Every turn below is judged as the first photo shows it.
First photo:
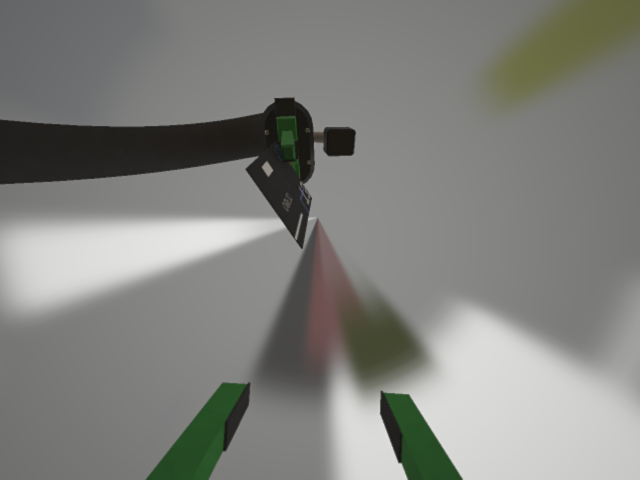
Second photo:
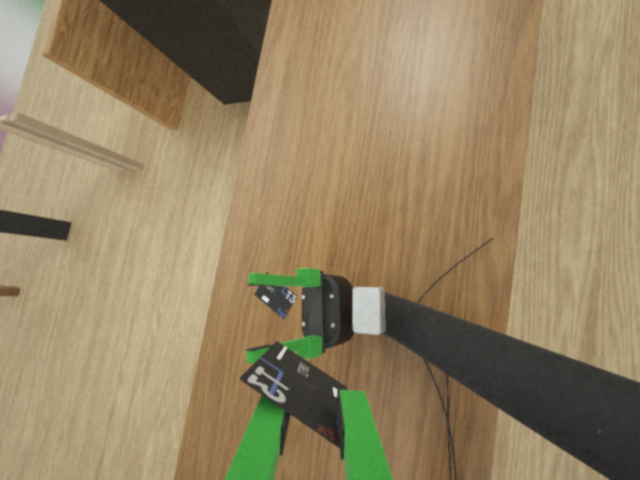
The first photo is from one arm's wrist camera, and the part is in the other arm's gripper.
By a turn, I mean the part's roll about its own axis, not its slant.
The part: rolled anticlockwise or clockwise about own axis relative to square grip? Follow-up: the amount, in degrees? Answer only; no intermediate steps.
anticlockwise, 28 degrees
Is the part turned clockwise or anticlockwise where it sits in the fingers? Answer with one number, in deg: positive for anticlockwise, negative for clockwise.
28
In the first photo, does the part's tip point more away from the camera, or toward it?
toward
